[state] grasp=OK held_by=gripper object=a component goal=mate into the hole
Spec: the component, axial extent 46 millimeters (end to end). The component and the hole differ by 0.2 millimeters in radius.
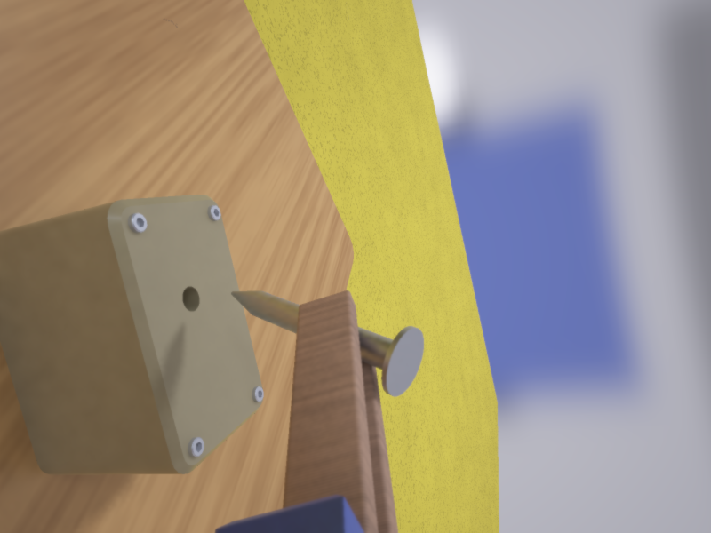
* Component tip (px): (232, 293)
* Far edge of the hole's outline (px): (199, 297)
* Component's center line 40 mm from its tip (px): (376, 350)
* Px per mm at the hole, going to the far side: 2.8
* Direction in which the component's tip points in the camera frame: [-0.80, -0.23, 0.55]
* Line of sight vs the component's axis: 44 degrees
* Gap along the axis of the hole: 12 mm
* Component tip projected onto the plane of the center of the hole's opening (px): (189, 299)
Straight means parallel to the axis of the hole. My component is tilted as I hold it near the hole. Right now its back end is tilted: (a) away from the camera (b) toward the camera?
b
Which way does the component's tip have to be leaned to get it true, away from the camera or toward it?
Toward
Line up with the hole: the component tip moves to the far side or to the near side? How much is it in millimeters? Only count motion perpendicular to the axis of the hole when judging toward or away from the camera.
Far side, 1 mm
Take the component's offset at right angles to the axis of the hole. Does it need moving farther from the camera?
Yes.
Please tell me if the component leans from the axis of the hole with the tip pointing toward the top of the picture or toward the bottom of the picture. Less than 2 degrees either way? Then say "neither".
Up
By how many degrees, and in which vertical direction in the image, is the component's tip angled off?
21° up
